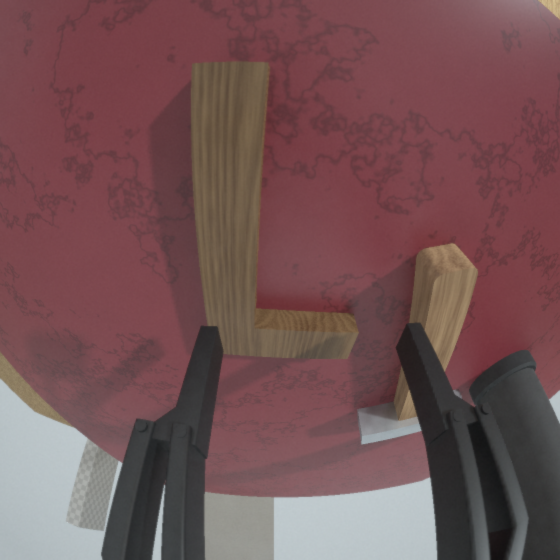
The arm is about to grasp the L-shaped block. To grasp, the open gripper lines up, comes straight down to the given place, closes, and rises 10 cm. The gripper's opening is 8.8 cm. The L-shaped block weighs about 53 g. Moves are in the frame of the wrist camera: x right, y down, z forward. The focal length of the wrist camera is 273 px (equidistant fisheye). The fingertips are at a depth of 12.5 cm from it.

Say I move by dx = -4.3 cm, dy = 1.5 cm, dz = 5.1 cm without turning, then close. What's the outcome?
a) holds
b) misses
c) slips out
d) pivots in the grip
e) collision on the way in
e
